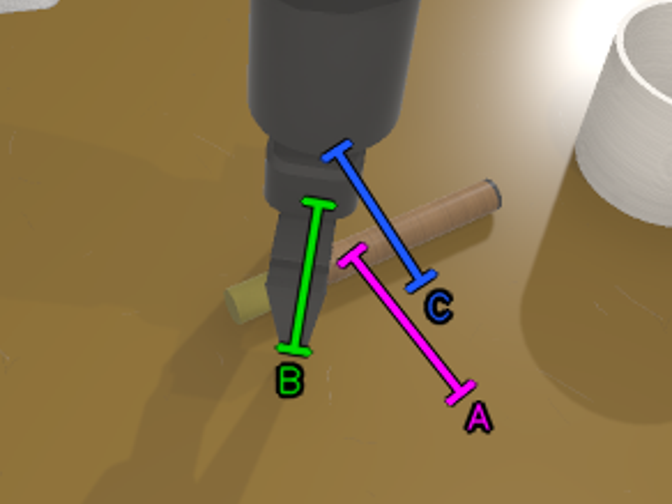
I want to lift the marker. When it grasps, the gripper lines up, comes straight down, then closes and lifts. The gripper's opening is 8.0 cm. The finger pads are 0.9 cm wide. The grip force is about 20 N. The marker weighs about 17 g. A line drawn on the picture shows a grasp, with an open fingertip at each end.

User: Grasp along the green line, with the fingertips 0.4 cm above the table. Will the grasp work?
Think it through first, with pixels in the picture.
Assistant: Open fingertips: [293, 349] and [318, 203]
Way in: clear.
The fingers overlap it by 1.2 cm from their tips.
Width at the pads: 2.6 cm
Once gripped, the pads press on it head-on.
Weight: about 17 g
Center of mass: [369, 247], 3.2 cm horizontally from the middle of where it's gripped
The pads can hold that.
Answer: Yes.
